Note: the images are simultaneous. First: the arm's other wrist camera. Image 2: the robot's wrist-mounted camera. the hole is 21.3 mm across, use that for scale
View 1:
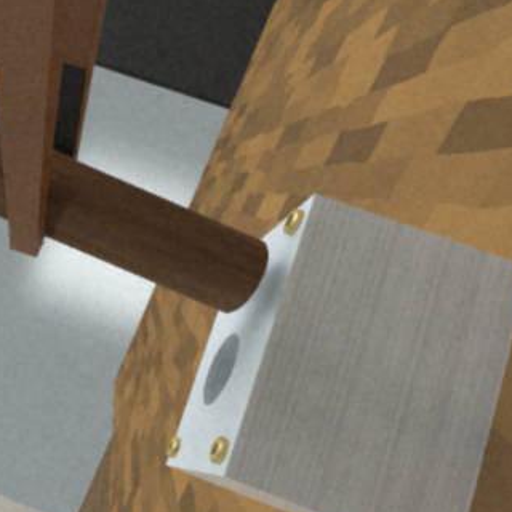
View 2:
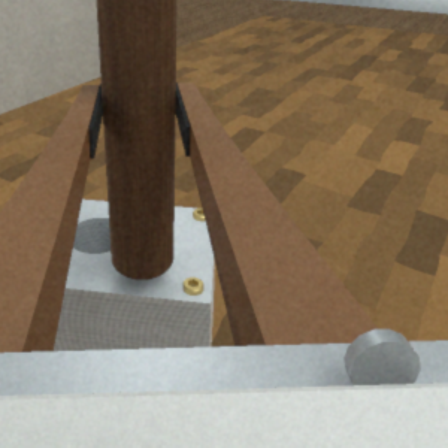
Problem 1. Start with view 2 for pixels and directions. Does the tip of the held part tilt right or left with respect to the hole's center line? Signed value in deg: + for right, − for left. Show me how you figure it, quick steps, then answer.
Tip at [142, 258]
50 mm back along its center line: [139, 116]
If it were straight, that would be at [139, 108]
The difference has a component of 1.3 px left
At about 3.66 px/mm, that's 1.3 / 3.66 = 0.4 mm
Its rear end leans asin(0.4 / 50) = 0° that way
Answer: 0

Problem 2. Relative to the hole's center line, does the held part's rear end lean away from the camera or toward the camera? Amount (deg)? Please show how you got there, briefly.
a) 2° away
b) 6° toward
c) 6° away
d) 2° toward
If it were straight, the held part would be seen about 52° from end-on
It's seen about 46° from end-on
Its rear end leans 52 - 46 = 6° toward the camera, so its tip points away from the camera
Answer: b

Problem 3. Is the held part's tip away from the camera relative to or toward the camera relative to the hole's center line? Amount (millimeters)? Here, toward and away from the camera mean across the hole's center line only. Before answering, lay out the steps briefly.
View 2: tip at [142, 258], hole at [97, 234]
View 1: tip at [247, 279], hole at [220, 369]
Let g be the gap along the axis, d the offset away from view 2's camera, and s the offset to the right in view 2
s ≈ 14.4 mm
In view 2 it looks -8.3 mm out along the axis: 0.82 g + 0.57 d - 0.03 s = -8.3
In view 1 it looks -23.1 mm across the axis (down is positive): 0.46 d - 0.89 s = -23.1
Solving: g = 5.9 mm, d = -22.4 mm
Answer: toward, 22.4 mm

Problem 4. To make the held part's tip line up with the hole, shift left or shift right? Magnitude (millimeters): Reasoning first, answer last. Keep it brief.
Tip at [142, 258], hole at [97, 234]
Gap along the axis ≈ 5.8 mm
Pushed straight in, it lands at [142, 274]
Its miss has a component of 43.3 px right
Scale that way ≈ 3.0 px/mm
Offset = 43.3 / 3.0 = 14.4 mm
Answer: left, 14.4 mm

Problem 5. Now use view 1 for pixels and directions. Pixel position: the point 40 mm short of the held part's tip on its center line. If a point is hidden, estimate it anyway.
[99, 215]

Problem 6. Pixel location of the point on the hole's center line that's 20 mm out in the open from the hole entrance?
[151, 343]

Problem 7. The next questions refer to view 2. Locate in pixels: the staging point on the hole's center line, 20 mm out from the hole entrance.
[95, 184]

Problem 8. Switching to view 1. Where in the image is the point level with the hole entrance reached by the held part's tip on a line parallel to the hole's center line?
[270, 287]

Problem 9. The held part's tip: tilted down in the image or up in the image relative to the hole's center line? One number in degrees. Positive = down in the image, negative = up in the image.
3

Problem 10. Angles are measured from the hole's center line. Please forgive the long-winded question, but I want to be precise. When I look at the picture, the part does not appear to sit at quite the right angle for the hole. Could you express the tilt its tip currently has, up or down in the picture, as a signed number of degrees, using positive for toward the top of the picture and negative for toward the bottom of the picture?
-3°
